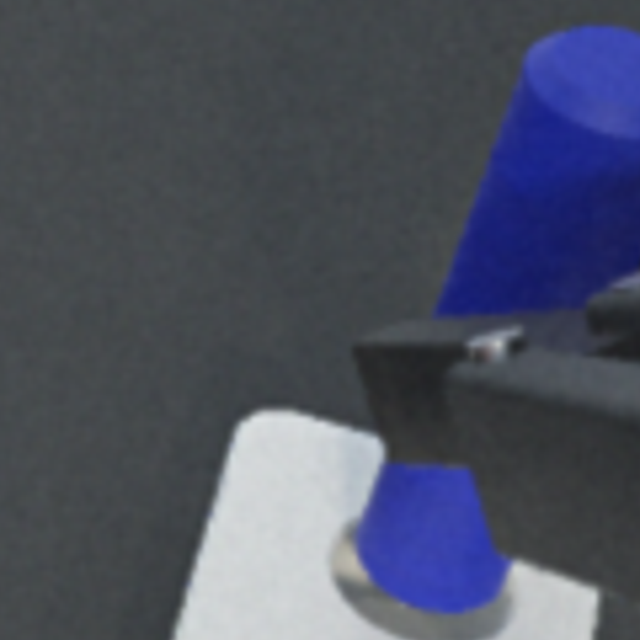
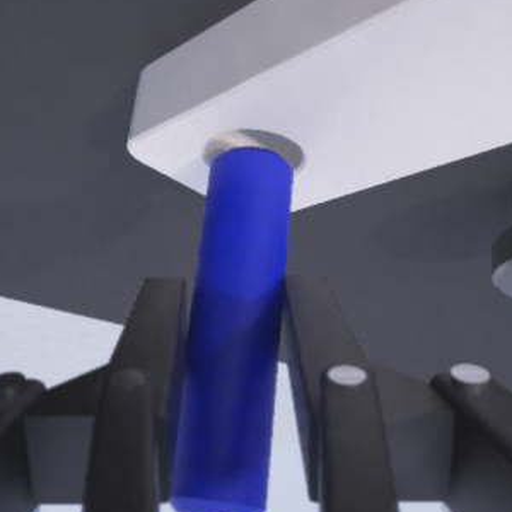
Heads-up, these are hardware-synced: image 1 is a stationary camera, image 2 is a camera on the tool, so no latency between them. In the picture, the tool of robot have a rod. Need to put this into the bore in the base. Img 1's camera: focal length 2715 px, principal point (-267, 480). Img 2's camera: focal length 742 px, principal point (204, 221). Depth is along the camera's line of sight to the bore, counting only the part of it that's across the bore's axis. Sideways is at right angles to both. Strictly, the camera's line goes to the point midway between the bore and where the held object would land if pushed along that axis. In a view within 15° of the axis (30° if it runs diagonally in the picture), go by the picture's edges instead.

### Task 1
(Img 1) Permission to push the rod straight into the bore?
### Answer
Yes. It's lined up and straight, so slide it straight in.
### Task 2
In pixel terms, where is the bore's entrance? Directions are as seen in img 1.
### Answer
(422, 577)
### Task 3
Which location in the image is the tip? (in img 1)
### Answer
(425, 569)
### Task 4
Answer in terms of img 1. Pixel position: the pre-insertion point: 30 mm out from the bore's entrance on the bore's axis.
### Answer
(503, 369)
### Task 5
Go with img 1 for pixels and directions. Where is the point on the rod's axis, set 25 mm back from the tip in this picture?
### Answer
(491, 398)
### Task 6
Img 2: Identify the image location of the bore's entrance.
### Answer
(253, 157)
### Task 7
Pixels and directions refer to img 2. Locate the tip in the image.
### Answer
(252, 162)
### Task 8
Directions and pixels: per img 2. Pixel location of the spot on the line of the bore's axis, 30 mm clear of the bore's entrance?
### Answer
(238, 300)
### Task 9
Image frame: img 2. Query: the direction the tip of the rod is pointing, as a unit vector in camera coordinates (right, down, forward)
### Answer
[0.12, -0.90, 0.41]
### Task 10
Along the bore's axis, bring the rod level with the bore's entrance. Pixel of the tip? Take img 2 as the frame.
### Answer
(253, 157)
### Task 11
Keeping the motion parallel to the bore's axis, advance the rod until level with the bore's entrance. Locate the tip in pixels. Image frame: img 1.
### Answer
(422, 576)
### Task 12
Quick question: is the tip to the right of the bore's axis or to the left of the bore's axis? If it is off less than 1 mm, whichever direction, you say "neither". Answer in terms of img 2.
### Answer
neither
